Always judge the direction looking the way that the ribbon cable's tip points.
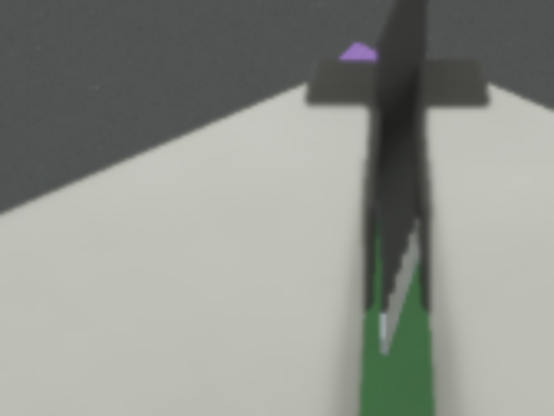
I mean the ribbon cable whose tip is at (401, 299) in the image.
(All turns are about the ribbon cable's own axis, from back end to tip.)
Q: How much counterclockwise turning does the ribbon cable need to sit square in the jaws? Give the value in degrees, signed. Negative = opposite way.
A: 16.2
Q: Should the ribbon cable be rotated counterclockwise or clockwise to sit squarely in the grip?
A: counterclockwise
